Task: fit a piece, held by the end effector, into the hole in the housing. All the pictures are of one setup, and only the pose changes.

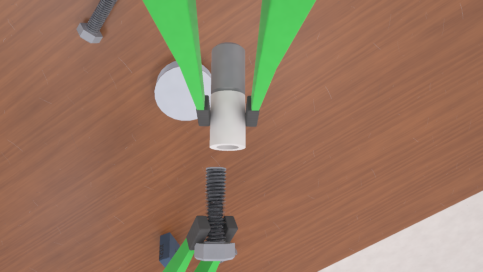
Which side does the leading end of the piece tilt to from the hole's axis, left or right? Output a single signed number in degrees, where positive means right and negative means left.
0
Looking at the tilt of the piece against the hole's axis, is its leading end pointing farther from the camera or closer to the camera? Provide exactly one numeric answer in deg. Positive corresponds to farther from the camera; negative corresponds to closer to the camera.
0
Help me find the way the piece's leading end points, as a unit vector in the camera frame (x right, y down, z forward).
[0.00, -0.97, 0.24]

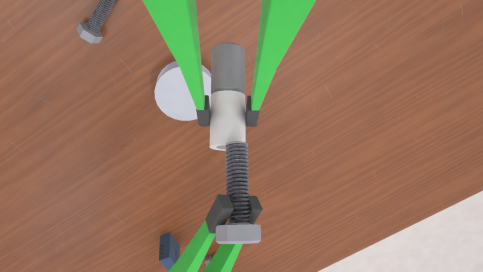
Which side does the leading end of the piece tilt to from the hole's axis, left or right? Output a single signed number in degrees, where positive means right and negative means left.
-1
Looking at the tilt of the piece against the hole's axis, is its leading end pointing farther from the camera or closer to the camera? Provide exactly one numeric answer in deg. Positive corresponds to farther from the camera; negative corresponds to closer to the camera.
3
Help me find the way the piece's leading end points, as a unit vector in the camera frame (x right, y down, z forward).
[-0.02, -0.96, 0.28]

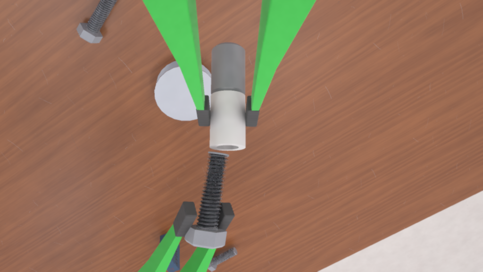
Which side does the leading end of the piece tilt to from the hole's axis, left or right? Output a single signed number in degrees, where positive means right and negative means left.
8
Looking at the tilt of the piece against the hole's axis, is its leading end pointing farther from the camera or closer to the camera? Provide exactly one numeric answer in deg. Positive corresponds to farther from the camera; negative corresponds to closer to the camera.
-7
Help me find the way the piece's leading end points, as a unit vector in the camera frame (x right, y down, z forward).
[0.15, -0.98, 0.12]

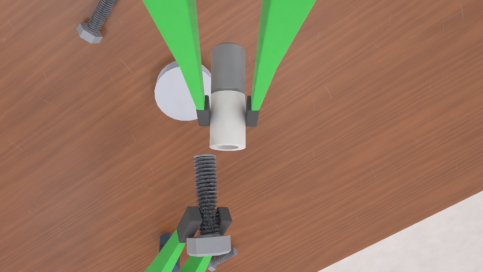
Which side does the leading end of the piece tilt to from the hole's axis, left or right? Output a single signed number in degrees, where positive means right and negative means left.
-4
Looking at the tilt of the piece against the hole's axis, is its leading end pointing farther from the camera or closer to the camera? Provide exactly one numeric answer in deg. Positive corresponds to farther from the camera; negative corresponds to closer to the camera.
0
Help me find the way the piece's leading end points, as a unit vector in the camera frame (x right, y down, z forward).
[-0.06, -0.97, 0.23]

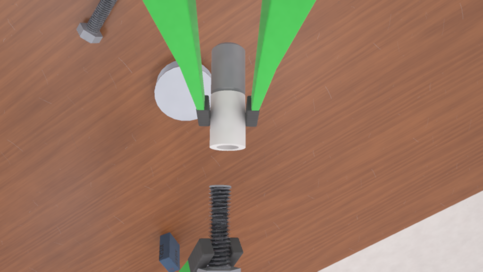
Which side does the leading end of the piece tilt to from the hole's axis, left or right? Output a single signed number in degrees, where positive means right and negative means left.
0
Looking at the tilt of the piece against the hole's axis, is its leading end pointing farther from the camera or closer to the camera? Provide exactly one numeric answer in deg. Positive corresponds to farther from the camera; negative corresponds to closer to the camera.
0
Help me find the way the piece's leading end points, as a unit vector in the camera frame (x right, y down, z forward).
[0.01, -0.97, 0.24]

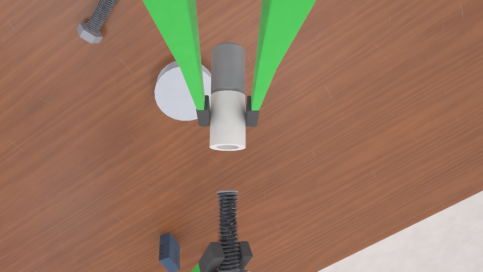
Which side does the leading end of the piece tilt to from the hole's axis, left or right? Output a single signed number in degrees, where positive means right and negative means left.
-1
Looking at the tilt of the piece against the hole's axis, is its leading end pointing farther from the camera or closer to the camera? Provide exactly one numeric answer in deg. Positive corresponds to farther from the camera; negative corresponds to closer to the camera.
0
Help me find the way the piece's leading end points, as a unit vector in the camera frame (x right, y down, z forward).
[-0.02, -0.97, 0.23]

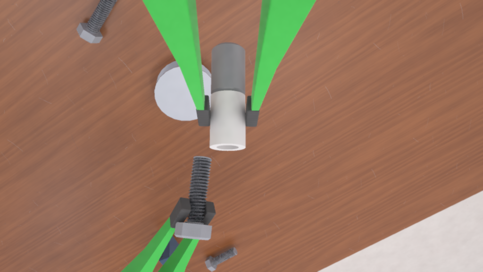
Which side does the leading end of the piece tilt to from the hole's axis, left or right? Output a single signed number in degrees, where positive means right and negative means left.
6
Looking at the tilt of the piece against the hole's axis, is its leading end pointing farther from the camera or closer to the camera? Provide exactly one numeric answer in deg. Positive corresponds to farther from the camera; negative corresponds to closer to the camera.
2
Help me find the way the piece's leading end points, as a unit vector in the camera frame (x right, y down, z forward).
[0.10, -0.96, 0.28]

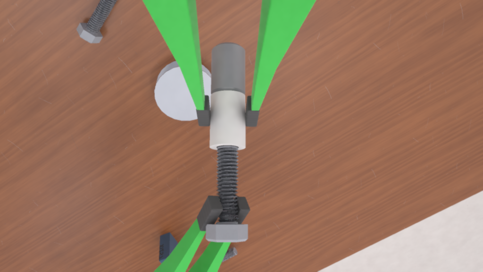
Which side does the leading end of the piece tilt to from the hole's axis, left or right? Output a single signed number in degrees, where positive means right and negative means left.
0
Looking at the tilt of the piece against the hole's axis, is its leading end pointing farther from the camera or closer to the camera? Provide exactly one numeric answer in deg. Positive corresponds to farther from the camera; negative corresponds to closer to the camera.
0
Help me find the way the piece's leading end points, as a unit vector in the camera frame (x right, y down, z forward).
[0.00, -0.97, 0.24]
